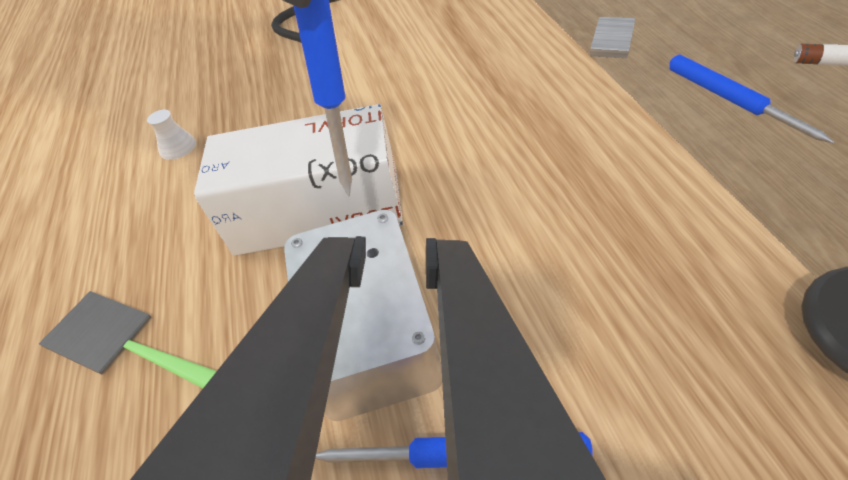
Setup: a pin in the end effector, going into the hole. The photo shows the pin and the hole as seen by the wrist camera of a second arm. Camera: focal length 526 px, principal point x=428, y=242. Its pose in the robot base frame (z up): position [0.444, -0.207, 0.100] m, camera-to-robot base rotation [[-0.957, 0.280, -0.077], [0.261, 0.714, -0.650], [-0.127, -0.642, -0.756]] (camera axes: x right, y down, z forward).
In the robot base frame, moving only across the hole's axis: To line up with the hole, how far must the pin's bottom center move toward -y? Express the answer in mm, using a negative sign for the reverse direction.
-3.4
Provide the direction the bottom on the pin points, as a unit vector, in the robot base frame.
[0.10, 0.12, -0.99]
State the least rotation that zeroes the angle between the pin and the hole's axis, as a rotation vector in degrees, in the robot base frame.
[-7, 6, 0]
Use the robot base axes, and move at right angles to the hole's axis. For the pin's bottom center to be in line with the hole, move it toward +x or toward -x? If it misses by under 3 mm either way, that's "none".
none
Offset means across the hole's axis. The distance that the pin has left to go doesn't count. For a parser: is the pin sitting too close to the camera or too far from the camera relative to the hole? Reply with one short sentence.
It is too far from the camera.
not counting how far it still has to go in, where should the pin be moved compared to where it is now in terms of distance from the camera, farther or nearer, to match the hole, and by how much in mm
nearer, 3.4 mm
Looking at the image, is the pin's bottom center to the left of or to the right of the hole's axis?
Left
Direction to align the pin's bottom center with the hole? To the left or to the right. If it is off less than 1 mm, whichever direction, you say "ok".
Right
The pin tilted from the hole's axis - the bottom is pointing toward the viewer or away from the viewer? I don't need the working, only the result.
Toward
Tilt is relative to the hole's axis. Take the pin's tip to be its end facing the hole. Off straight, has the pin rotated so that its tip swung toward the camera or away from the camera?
Toward the camera
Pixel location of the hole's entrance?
x=372, y=253
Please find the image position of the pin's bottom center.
x=348, y=195
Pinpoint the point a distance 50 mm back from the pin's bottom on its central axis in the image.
x=321, y=57
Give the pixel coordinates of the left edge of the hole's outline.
x=366, y=255
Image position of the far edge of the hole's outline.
x=371, y=248
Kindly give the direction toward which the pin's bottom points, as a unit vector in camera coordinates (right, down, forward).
[0.06, 0.75, 0.66]
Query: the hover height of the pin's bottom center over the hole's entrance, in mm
29.1 mm
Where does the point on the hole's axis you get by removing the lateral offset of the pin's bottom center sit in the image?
x=355, y=200
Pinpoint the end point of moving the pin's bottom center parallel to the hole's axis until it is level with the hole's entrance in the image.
x=366, y=248
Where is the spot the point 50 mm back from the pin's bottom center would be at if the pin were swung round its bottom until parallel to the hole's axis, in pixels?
x=305, y=69
